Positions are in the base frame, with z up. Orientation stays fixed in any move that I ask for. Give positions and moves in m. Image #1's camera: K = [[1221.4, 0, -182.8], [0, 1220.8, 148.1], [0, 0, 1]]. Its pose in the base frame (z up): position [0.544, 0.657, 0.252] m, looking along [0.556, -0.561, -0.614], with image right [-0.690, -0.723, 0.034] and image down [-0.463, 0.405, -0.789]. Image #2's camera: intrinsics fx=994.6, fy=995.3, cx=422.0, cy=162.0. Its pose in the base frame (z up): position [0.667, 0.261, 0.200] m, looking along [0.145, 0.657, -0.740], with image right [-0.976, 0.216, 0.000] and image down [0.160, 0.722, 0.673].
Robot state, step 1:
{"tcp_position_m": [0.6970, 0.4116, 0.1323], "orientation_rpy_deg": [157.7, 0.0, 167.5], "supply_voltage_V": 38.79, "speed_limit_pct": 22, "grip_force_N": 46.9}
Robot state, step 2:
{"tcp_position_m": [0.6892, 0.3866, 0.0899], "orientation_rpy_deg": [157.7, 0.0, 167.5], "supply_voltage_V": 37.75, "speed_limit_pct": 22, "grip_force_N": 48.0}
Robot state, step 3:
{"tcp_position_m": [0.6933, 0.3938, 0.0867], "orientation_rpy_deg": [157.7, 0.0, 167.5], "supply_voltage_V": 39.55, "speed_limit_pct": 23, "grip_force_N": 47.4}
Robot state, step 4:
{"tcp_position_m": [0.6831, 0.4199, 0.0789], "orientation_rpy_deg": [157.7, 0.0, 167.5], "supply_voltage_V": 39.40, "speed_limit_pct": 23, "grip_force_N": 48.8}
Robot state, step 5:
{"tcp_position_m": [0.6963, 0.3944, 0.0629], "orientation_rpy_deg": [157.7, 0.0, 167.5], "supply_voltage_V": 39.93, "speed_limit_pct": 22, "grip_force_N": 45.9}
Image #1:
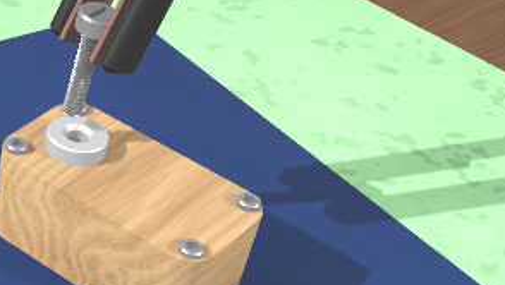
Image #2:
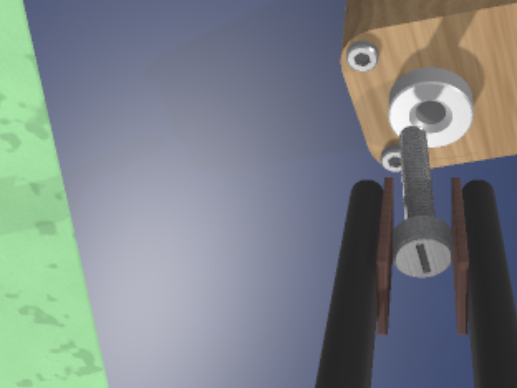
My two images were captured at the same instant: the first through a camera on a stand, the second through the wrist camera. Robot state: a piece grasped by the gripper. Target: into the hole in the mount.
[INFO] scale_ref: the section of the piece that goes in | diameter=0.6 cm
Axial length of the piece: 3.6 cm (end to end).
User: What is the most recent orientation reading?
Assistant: [157.7, 0.0, 167.5]
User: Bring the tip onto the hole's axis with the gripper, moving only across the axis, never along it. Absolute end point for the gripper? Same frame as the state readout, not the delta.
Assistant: [0.6925, 0.3947, 0.0629]
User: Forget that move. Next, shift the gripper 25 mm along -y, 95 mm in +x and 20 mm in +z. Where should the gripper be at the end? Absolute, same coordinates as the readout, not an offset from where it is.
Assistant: [0.7913, 0.3694, 0.0829]
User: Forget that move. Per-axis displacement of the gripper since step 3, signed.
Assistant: [0.0030, 0.0006, -0.0238]
